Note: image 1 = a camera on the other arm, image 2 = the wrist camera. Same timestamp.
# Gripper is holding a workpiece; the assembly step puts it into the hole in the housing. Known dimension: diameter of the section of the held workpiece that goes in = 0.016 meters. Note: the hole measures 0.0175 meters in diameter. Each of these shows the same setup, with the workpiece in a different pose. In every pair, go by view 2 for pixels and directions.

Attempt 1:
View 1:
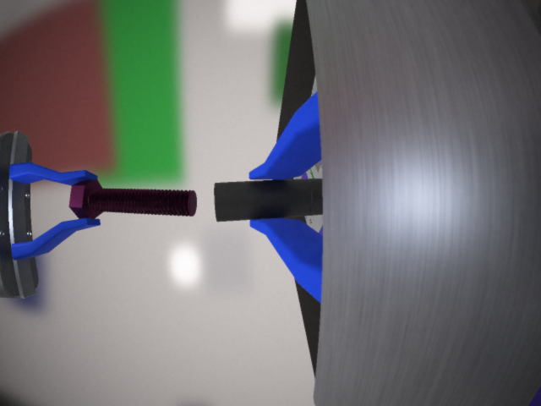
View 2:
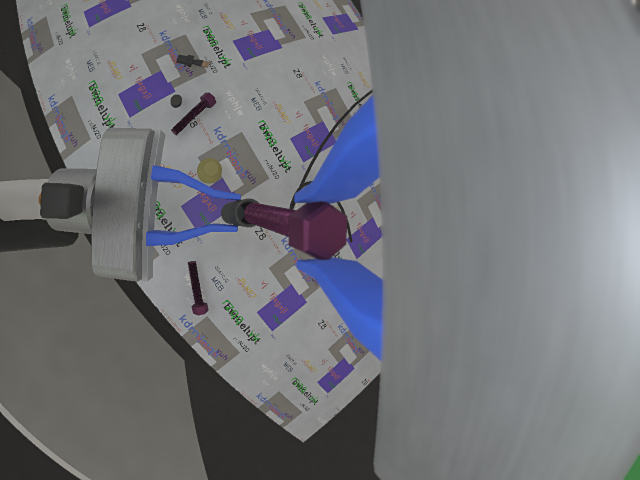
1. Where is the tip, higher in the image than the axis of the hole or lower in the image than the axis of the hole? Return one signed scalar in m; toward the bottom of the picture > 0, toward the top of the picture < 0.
+0.0002
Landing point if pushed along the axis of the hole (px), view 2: [249, 213]

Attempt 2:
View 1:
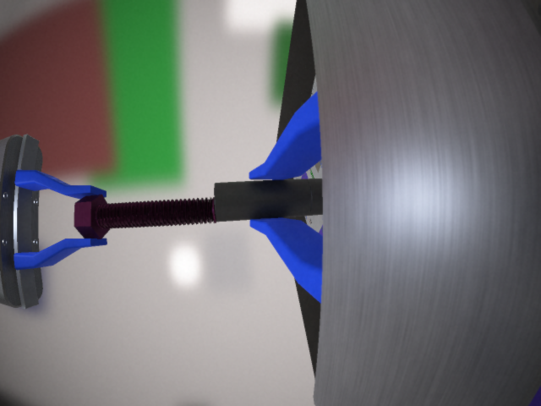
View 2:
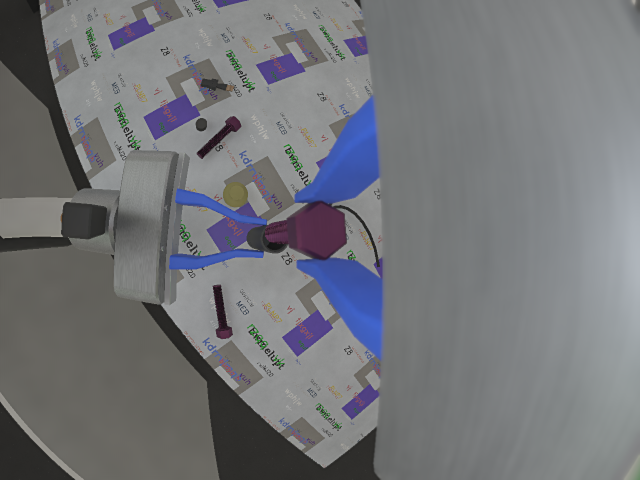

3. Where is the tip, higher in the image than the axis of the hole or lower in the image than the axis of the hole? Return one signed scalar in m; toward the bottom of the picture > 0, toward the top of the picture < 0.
-0.0045
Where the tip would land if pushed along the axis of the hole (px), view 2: [274, 232]

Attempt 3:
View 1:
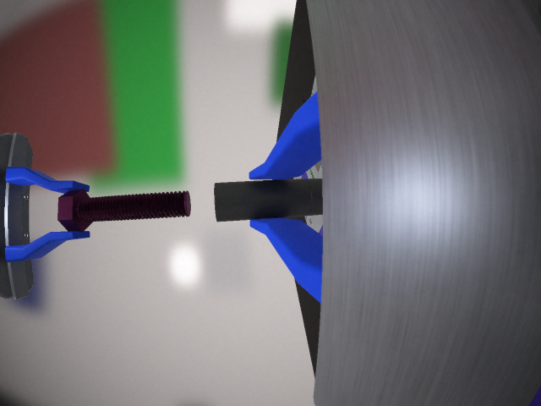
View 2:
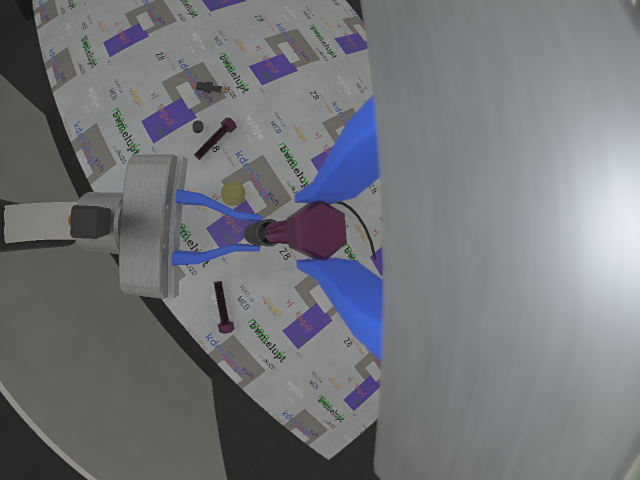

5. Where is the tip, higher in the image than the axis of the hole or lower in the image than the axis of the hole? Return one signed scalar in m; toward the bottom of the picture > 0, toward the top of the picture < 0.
+0.0002
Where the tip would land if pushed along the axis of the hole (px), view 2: [269, 233]
